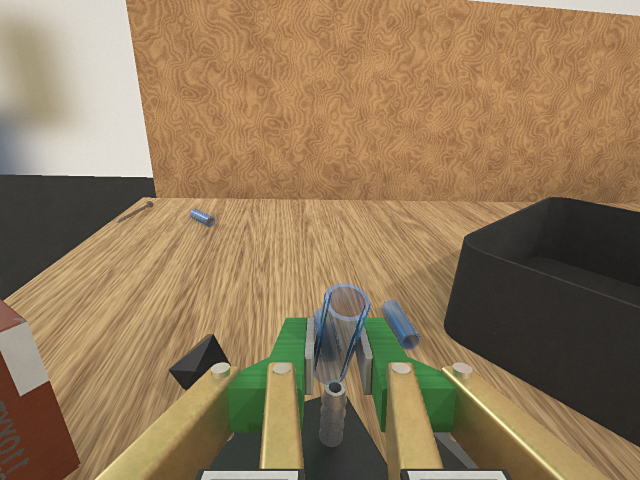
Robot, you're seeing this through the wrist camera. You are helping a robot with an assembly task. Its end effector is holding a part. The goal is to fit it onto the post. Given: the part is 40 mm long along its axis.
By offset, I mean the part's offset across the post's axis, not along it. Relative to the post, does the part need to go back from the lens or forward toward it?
Back from the lens, 4.3 mm.

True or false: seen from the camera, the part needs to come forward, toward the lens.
False

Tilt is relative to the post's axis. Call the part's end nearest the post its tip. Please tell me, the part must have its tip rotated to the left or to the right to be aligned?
To the right.

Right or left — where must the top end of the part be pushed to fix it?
It must be pushed to the left.

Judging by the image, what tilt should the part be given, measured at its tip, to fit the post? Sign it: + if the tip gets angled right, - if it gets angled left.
6°

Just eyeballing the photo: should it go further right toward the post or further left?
It should go further right.

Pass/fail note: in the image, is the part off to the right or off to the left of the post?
Off to the left

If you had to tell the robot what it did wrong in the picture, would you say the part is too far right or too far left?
I'd say it's too far left.

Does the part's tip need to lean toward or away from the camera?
It needs to lean toward the camera.
